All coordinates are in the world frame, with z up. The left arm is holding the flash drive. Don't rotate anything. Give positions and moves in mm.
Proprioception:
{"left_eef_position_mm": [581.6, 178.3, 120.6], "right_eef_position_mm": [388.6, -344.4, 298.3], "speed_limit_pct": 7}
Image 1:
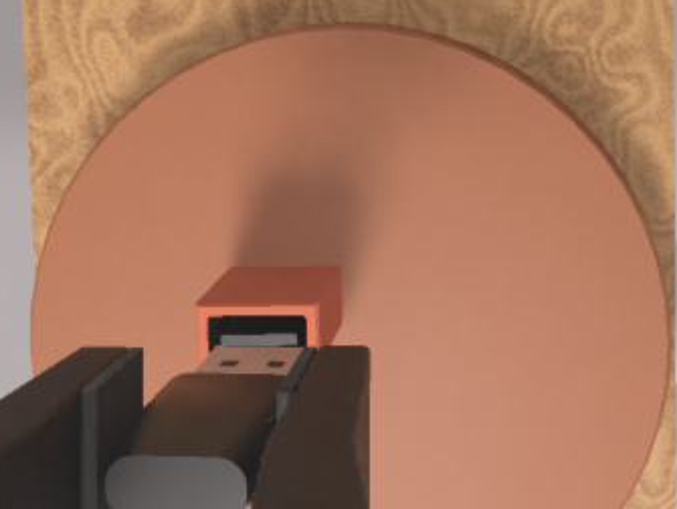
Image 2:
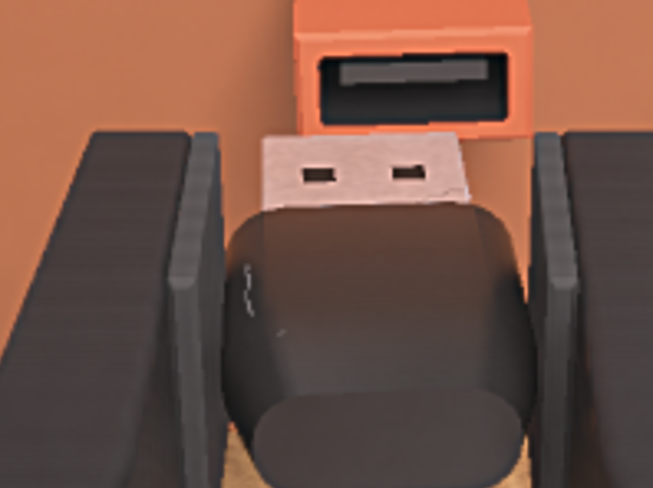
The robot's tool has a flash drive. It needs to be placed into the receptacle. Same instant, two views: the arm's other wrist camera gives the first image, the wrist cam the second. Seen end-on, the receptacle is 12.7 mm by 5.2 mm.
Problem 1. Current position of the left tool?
[581.6, 178.3, 120.6]
